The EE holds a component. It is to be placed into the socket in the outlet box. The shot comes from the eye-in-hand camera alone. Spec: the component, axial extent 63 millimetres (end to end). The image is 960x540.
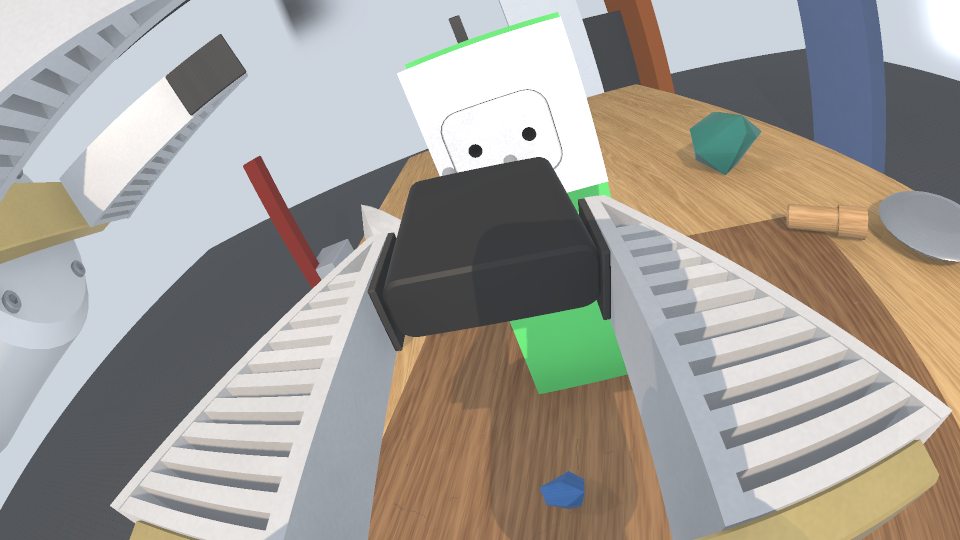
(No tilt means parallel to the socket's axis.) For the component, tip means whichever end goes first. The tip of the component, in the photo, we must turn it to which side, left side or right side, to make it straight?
right
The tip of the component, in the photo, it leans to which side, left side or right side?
left
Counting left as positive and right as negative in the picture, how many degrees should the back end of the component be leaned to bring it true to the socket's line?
7°
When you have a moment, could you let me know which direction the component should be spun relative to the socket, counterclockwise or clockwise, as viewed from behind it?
Counterclockwise
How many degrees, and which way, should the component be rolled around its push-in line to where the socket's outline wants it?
8° counterclockwise.
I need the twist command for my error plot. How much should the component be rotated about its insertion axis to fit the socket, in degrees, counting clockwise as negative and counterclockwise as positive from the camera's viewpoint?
8°
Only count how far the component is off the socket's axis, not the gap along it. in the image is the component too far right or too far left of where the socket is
too far left
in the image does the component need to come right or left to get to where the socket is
right
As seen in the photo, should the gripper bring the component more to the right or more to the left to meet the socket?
It should bring it more to the right.
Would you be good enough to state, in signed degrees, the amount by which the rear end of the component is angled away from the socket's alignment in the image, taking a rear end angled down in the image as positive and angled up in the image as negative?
+3°
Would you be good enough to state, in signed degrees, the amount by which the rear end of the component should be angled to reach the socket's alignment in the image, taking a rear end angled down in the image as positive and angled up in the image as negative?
-3°
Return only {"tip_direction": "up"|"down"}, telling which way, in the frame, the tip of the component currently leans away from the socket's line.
{"tip_direction": "up"}
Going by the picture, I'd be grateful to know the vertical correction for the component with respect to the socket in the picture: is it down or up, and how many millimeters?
Up, 4.3 mm
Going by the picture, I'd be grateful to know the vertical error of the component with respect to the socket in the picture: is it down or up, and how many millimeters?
Down, 4.3 mm
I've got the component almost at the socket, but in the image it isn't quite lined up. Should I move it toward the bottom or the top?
top
